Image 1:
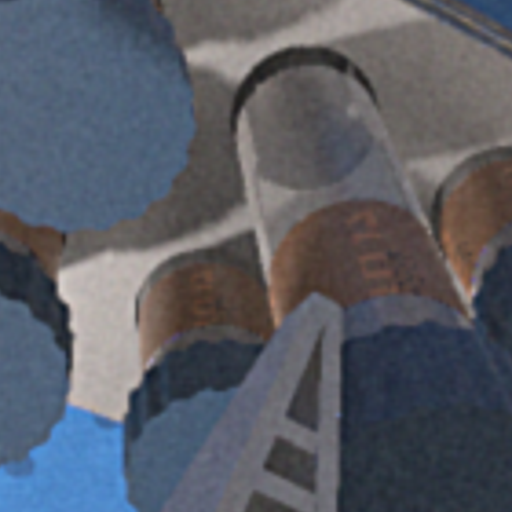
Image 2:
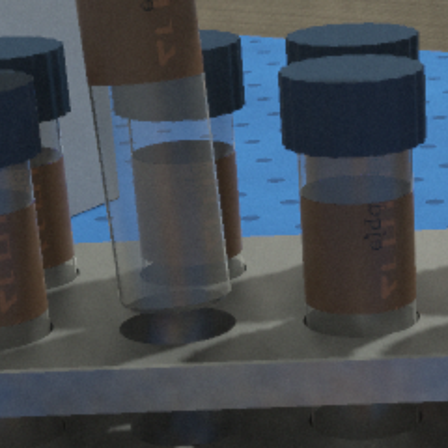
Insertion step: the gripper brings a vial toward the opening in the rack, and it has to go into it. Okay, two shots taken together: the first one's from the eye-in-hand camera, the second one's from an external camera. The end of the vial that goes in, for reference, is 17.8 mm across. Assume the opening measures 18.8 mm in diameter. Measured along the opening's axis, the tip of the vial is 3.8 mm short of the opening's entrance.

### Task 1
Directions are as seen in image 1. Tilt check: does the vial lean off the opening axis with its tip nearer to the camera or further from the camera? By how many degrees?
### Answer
6 deg nearer

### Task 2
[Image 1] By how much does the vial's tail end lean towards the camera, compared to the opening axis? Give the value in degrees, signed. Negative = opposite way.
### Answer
-6

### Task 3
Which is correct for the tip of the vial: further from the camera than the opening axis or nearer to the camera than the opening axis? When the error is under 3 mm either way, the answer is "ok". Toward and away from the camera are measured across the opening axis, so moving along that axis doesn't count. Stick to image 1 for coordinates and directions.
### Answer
ok

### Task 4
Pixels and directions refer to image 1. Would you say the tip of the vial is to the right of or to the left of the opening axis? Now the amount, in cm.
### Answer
0.03 cm left
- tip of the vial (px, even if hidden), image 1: (307, 132)
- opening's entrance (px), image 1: (305, 120)
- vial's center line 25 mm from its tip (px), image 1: (340, 230)
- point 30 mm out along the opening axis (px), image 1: (342, 209)
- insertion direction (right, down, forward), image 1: [-0.19, -0.52, 0.83]
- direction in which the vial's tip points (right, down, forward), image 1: [-0.19, -0.61, 0.77]
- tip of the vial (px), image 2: (176, 301)
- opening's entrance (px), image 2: (177, 325)
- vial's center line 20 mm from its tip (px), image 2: (159, 175)
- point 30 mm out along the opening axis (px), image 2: (160, 138)
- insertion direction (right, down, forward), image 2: [0.04, 0.89, 0.45]
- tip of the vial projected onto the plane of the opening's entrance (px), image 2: (178, 324)
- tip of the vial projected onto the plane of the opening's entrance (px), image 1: (303, 122)

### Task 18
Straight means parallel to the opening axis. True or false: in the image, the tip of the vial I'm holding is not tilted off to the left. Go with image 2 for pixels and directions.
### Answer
True

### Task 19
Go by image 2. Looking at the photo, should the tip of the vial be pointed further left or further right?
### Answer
It should be pointed further left.
